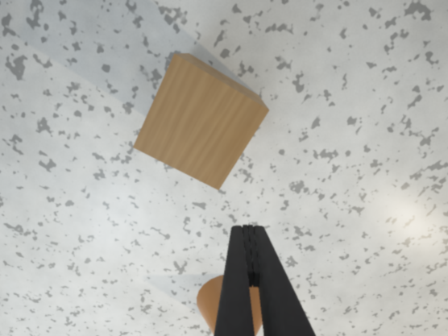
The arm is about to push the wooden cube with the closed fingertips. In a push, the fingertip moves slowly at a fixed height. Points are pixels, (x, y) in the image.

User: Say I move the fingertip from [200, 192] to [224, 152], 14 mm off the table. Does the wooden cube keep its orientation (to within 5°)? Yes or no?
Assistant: No
